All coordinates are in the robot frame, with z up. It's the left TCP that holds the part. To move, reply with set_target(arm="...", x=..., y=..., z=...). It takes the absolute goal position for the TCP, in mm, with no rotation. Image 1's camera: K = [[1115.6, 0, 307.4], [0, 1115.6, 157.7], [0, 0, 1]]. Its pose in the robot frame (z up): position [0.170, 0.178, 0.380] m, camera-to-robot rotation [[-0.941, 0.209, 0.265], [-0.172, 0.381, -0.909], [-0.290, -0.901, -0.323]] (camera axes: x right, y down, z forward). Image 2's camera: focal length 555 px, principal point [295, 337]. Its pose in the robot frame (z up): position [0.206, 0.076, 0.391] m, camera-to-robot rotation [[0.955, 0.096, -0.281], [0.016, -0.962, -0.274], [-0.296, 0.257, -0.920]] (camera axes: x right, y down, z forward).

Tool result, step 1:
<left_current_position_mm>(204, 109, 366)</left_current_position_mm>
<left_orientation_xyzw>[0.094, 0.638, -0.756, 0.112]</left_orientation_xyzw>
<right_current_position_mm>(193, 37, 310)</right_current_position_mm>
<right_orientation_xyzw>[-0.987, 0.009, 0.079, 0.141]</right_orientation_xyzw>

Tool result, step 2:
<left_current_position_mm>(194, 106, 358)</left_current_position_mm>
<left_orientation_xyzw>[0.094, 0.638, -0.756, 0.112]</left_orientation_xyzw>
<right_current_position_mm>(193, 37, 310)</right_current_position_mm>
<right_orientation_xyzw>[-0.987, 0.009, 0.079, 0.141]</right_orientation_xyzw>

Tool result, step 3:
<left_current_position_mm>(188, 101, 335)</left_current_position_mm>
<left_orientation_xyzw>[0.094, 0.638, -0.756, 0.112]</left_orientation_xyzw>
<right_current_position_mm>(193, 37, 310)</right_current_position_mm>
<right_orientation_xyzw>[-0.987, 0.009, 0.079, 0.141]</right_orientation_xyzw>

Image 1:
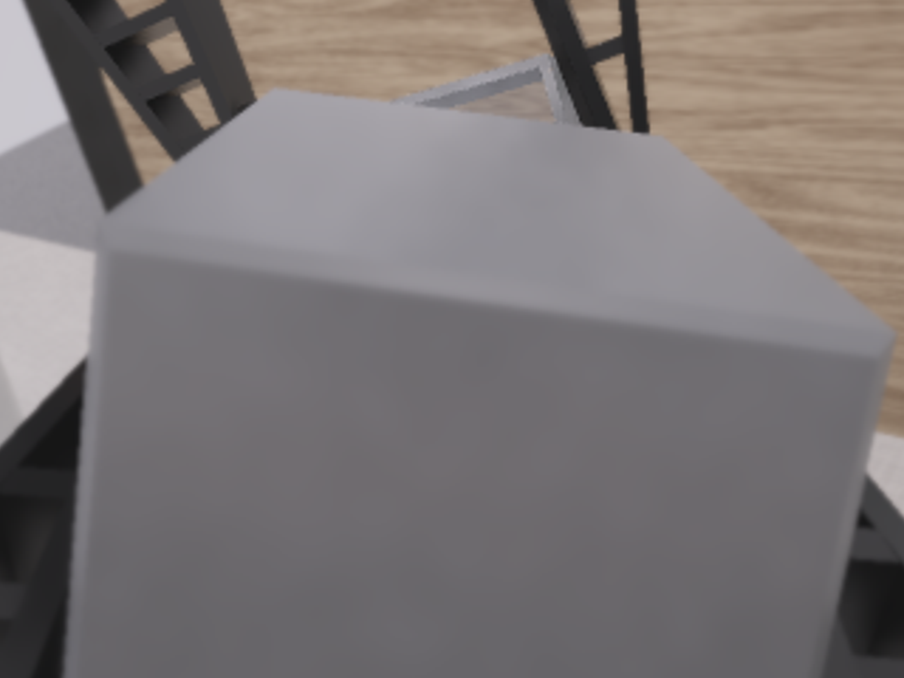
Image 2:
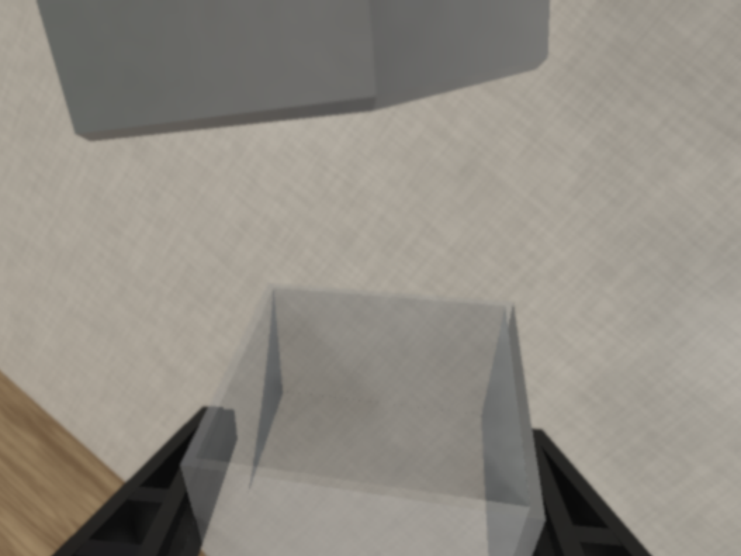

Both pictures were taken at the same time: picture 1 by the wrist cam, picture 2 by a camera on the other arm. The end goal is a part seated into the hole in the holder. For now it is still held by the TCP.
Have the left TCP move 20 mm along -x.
set_target(arm="left", x=168, y=101, z=335)
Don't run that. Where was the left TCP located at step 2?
(194, 106, 358)
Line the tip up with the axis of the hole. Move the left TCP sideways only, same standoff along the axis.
set_target(arm="left", x=195, y=100, z=337)
